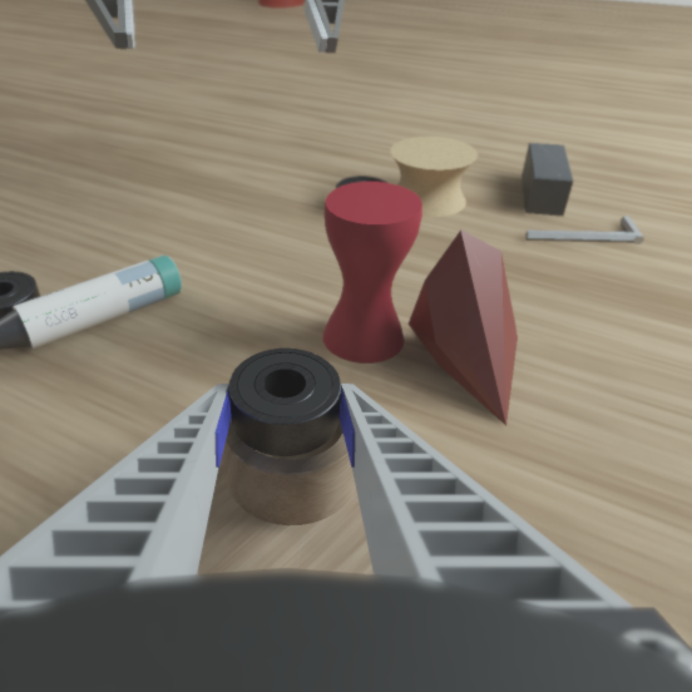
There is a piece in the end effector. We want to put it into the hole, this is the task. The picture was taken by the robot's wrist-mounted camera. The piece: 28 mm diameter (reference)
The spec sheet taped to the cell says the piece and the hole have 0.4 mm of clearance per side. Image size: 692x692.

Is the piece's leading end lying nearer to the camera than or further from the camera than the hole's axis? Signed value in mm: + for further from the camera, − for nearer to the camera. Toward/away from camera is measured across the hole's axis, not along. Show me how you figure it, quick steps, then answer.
Leading end at (285, 415), hole at (291, 418)
Gap along the axis ≈ 2.9 mm
Pushed straight in, it lands at (285, 423)
Its miss has a component of 4.1 px nearer to the camera
Scale that way ≈ 2.69 px/mm
Offset = 4.1 / 2.69 = 1.5 mm
Final answer: -1.5
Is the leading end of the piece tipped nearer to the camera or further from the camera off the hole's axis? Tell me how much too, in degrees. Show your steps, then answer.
Leading end at (285, 415)
10 mm back along its center line: (284, 387)
If it were straight, that would be at (284, 386)
The difference has a component of 0.5 px nearer to the camera
At about 2.68 px/mm, that's 0.5 / 2.68 = 0.2 mm
Its top leans asin(0.2 / 10) = 1° that way, so its leading end points further from the camera
Final answer: 1° further
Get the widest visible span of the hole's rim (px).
108
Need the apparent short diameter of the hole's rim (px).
77
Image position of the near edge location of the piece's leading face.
(286, 456)
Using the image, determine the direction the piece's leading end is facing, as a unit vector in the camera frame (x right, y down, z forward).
[0.01, 0.76, 0.65]
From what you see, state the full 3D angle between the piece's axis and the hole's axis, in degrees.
1
